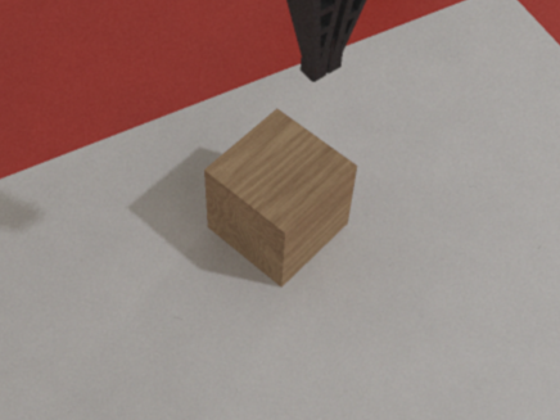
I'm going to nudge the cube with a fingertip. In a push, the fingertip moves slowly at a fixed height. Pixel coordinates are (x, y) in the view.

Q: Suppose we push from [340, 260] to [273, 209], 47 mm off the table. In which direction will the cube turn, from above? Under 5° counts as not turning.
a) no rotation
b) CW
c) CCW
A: b
